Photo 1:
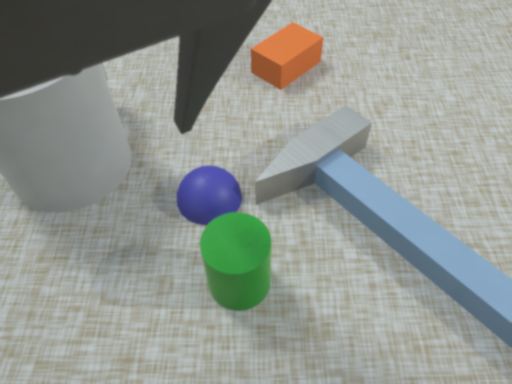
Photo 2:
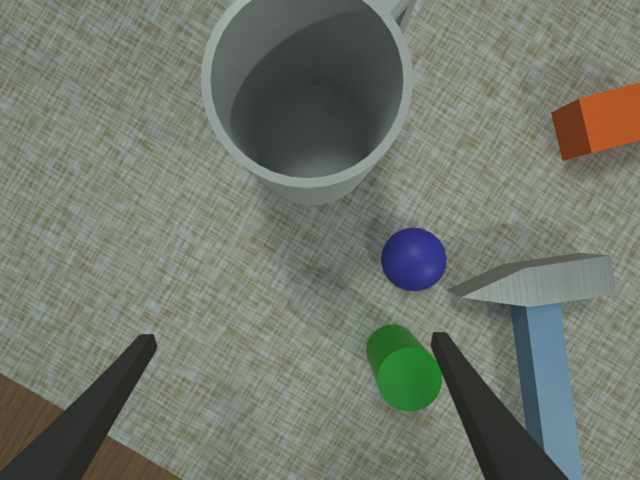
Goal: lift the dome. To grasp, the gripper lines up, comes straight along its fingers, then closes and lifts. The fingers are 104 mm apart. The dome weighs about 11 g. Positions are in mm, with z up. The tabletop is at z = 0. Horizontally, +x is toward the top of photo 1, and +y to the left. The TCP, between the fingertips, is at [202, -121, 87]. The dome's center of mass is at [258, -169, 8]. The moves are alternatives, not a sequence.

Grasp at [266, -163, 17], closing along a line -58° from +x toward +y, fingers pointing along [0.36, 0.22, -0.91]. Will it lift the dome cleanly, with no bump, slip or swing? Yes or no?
No

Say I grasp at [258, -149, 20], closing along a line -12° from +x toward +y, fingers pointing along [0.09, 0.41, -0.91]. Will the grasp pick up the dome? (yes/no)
no

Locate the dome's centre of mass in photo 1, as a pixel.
[208, 190]
